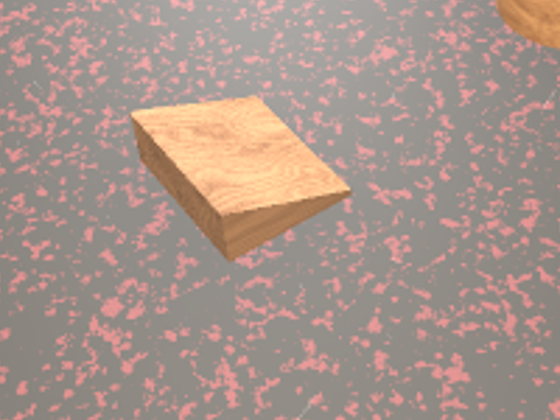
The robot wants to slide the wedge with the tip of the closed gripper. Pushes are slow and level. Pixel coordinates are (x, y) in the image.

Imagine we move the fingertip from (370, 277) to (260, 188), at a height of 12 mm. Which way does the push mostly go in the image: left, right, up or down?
left

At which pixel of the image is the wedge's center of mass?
(226, 169)

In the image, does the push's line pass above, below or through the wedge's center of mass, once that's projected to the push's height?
Through it

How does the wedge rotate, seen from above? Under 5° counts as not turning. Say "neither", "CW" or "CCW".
neither
